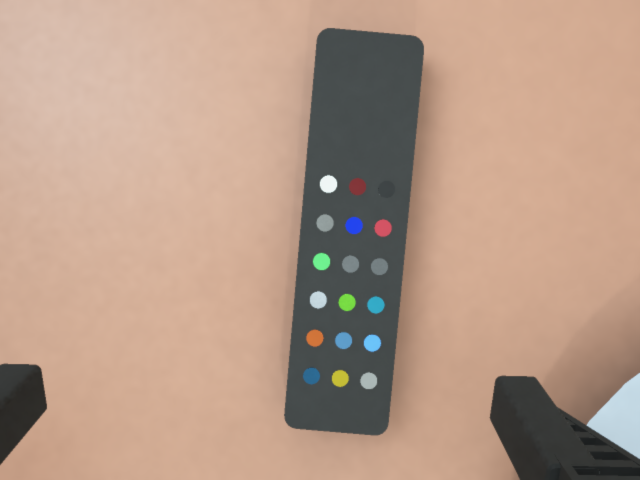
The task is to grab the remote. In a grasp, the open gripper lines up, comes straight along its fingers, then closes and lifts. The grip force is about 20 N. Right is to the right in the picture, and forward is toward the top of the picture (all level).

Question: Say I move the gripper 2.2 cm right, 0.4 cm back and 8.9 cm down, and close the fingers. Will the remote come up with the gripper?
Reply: No

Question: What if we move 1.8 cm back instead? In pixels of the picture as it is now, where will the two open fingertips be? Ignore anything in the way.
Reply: (47, 467) and (490, 477)

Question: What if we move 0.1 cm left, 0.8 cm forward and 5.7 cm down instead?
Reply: (130, 307) and (431, 315)
